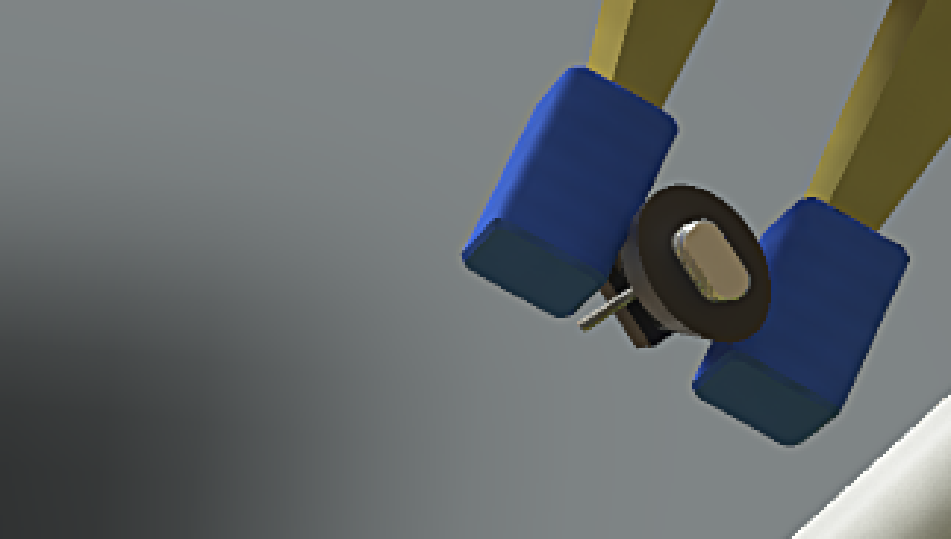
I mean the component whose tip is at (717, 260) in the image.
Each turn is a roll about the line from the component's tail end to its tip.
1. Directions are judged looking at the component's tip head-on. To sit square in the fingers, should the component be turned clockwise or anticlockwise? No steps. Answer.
anticlockwise
